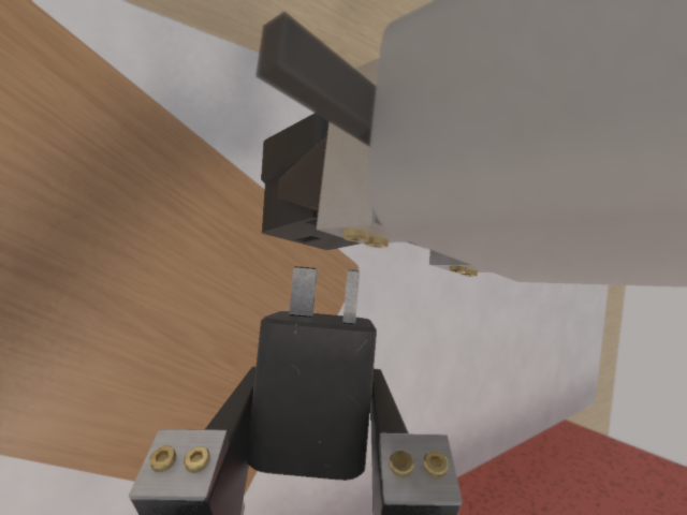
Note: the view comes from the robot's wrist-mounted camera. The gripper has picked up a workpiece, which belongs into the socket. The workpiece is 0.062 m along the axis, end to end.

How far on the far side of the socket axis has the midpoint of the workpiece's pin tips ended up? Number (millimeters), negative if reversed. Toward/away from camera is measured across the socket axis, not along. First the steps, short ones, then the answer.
Leading end at [326, 269], socket at [322, 236]
Gap along the axis ≈ 11.4 mm
Pushed straight in, it lands at [327, 238]
Its miss has a component of 1.6 px farther from the camera
Scale that way ≈ 0.73 px/mm
Offset = 1.6 / 0.73 = 2.2 mm
Final answer: 2.2
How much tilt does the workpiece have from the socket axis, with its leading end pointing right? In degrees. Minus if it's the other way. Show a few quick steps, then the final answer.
Leading end at [326, 269]
50 mm back along its center line: [313, 412]
If it were straight, that would be at [322, 418]
The difference has a component of 9.1 px left
At about 2.97 px/mm, that's 9.1 / 2.97 = 3.1 mm
Its rear end leans asin(3.1 / 50) = 4° that way, so its leading end points right
Final answer: 4
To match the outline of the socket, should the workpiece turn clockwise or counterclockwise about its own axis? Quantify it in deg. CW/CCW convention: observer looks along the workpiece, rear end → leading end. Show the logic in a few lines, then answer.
Across its leading end, its midline runs from [294, 266] to [359, 272]
Matched to the socket, that would run from [305, 268] to [350, 270]
So it's rolled about 42° clockwise
Final answer: 42 degrees counterclockwise
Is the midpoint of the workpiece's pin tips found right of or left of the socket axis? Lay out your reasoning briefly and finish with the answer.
Leading end at [326, 269], socket at [322, 236]
Gap along the axis ≈ 11.4 mm
Pushed straight in, it lands at [327, 238]
Its miss has a component of 5.8 px right
Scale that way ≈ 2.8 px/mm
Offset = 5.8 / 2.8 = 2.1 mm
Final answer: right
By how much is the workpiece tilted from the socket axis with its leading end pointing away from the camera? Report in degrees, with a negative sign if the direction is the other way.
-8
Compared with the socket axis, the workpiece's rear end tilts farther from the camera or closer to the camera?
farther
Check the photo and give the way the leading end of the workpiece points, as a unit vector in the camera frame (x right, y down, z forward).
[0.09, -0.99, 0.07]
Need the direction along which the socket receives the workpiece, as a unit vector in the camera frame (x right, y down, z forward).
[0.02, -0.98, 0.21]
